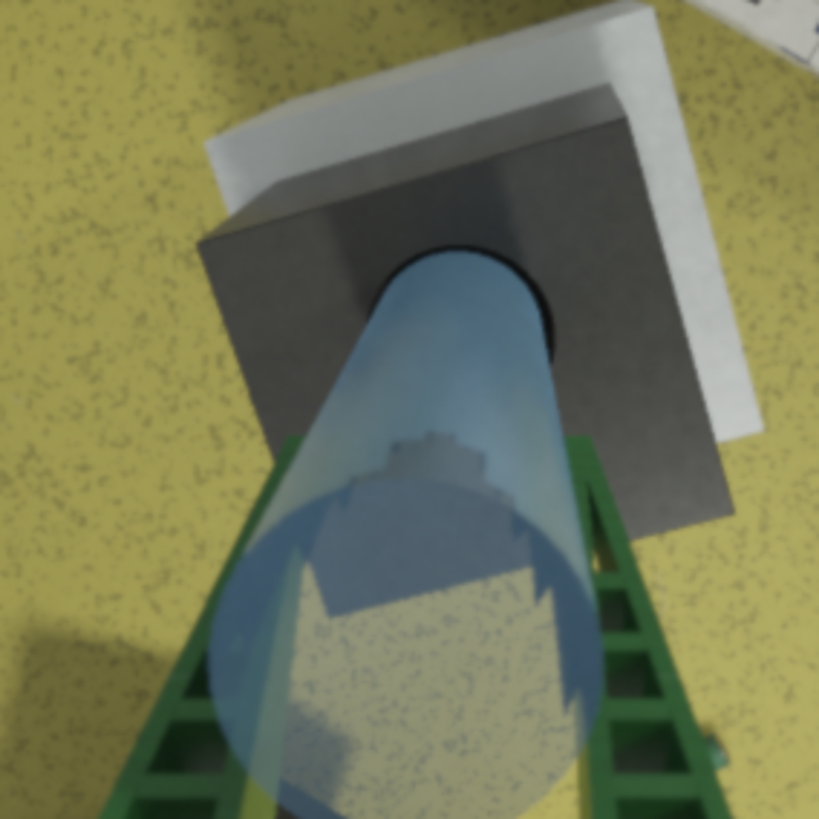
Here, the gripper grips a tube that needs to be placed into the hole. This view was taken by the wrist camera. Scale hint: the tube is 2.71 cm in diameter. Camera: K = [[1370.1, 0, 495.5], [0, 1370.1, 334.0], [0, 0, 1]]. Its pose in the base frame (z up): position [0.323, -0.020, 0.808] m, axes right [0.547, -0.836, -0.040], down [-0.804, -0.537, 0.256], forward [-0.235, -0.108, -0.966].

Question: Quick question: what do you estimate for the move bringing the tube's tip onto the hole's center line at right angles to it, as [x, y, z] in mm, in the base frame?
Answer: [-0.6, -0.8, 0.0]
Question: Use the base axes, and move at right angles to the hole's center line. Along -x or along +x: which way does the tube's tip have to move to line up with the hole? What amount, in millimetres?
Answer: 0.6 mm -x
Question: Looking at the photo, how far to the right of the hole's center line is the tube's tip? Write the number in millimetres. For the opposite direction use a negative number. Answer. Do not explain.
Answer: -0.6
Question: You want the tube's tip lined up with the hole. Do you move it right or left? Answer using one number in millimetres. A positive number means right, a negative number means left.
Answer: 0.6
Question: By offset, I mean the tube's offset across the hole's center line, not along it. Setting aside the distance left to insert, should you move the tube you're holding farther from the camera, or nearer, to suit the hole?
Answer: Farther
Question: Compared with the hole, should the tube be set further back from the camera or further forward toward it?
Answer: Further back
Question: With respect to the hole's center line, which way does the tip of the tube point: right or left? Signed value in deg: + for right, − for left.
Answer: -1
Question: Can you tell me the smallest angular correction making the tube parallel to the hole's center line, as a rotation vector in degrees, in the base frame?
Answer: [1, -5, 0]
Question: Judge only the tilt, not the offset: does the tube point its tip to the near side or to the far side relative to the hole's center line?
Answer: far side
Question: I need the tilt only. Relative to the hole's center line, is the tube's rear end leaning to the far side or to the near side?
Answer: near side
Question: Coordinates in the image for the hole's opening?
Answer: (460, 338)
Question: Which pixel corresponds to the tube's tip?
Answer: (457, 334)
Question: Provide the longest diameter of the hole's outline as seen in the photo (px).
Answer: 191
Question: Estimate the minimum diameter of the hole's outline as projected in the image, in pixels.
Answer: 182
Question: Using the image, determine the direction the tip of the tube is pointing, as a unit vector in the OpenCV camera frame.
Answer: [0.00, -0.18, 0.98]
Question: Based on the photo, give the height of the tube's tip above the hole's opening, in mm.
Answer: 1.2
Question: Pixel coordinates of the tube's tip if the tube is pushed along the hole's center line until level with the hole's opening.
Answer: (458, 332)
